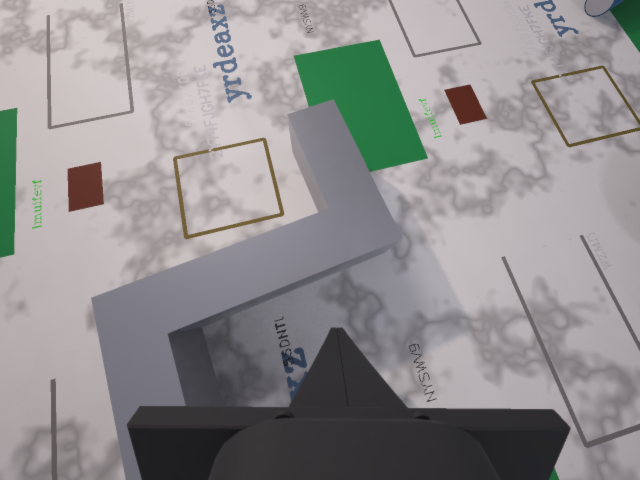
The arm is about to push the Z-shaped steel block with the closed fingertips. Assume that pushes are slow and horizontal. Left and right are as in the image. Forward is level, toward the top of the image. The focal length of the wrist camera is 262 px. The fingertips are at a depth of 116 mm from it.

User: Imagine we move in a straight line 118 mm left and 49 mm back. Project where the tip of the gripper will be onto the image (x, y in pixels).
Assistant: (33, 471)

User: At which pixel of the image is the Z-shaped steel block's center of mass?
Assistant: (260, 271)

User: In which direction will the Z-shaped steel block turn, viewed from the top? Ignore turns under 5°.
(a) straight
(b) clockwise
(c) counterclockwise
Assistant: b
